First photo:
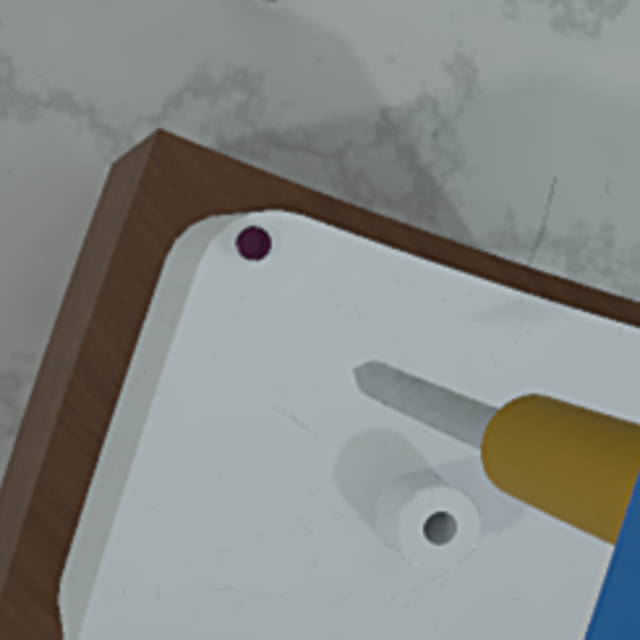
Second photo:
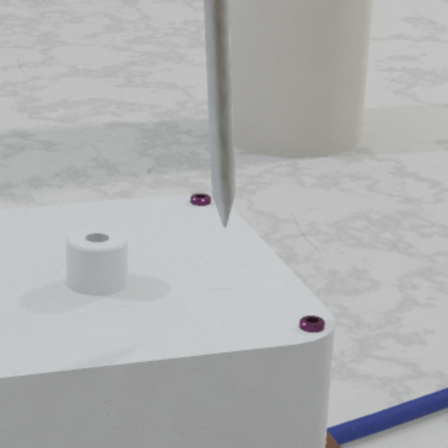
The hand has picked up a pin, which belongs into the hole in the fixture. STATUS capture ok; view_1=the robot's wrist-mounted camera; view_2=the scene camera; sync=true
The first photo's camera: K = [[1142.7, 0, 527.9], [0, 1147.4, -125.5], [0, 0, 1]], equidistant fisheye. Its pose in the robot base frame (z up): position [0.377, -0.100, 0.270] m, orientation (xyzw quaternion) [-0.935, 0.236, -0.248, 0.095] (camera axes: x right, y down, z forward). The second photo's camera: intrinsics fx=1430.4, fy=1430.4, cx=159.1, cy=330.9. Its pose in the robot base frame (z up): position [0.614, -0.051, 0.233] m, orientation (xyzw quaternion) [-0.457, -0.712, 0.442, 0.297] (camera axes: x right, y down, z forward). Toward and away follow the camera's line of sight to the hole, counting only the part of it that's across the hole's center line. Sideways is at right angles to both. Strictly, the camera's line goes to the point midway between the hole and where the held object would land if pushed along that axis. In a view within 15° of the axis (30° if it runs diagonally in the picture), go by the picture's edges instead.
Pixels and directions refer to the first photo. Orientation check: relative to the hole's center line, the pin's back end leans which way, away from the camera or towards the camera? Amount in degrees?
away, 4°

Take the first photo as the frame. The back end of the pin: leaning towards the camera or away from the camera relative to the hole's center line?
away

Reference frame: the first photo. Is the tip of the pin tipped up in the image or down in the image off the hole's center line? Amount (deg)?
up, 1°

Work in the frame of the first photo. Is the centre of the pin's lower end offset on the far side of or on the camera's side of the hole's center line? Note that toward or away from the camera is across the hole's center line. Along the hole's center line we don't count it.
camera's side
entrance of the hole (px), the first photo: [440, 528]
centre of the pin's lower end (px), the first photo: [355, 370]
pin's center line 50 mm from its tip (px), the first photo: [583, 467]
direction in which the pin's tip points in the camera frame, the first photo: [-0.47, 0.24, 0.85]
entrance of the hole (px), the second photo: [97, 237]
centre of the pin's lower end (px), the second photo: [225, 226]
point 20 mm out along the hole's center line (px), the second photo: [97, 130]
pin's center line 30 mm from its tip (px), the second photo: [218, 52]
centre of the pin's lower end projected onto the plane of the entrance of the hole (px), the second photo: [223, 262]
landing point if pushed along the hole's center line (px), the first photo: [339, 364]
